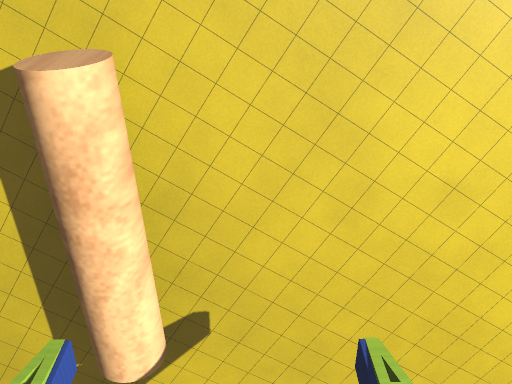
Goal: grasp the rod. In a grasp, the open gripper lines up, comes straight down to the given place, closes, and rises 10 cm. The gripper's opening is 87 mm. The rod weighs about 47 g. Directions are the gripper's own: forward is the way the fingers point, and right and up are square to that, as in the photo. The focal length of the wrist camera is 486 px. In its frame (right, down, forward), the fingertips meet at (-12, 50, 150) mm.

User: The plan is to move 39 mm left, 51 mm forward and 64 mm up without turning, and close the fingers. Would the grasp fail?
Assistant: No.

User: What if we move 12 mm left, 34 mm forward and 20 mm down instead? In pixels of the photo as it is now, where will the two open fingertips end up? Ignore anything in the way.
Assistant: (80, 324) and (303, 323)

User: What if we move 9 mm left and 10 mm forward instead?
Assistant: (56, 331) and (323, 329)
